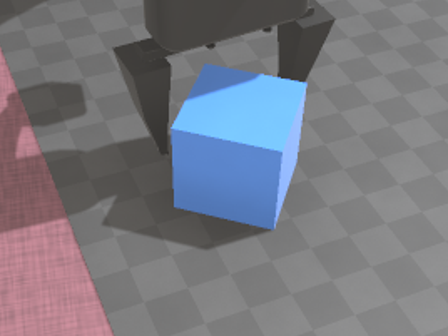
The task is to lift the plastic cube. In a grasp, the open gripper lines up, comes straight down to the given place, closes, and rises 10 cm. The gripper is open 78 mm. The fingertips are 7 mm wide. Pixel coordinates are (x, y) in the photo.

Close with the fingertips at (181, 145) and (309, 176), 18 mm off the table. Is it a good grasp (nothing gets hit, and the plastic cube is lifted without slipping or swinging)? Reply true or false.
true
